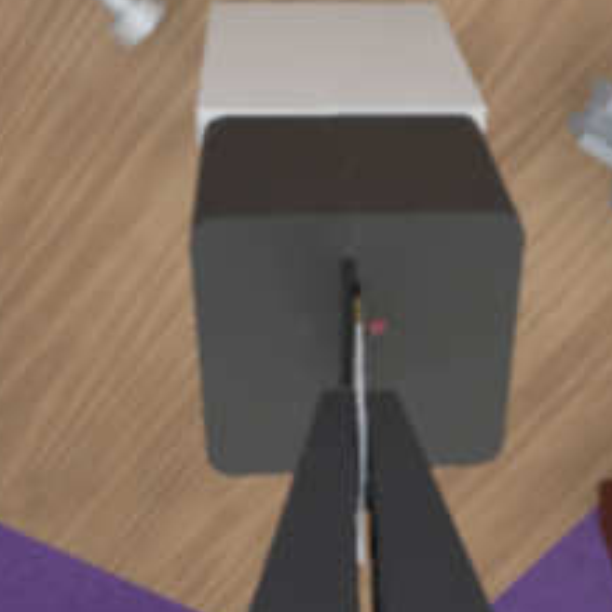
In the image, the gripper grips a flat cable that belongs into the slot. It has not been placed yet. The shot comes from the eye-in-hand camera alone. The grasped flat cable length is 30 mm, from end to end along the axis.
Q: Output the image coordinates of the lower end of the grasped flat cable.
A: x=356, y=343
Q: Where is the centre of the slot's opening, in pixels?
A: x=347, y=326
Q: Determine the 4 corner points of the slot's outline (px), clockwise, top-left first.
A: x=342, y=260, x=354, y=260, x=353, y=387, x=341, y=388
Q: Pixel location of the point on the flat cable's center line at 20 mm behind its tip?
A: x=359, y=440
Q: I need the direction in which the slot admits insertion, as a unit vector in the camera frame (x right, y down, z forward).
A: [-0.11, -0.54, 0.83]
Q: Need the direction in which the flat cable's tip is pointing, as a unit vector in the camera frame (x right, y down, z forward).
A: [-0.06, -0.55, 0.83]
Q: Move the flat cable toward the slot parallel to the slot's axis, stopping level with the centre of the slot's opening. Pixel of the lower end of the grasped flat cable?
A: x=355, y=335
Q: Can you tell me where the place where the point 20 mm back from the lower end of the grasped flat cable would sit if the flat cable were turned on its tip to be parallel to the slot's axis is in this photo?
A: x=368, y=438
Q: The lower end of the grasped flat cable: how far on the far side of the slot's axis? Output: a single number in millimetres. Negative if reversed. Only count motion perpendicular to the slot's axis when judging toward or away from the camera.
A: 1.6
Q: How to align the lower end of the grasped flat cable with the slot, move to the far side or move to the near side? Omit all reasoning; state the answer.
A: near side
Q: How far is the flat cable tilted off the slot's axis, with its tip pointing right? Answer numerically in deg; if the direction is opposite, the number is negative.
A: 3.0
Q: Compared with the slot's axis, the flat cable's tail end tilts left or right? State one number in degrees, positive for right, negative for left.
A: -3.0
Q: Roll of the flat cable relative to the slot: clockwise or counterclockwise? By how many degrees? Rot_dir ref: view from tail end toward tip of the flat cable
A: 0.0 deg
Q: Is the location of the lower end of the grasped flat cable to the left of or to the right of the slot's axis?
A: right
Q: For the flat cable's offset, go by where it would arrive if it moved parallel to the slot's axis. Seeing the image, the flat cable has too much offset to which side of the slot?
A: The right
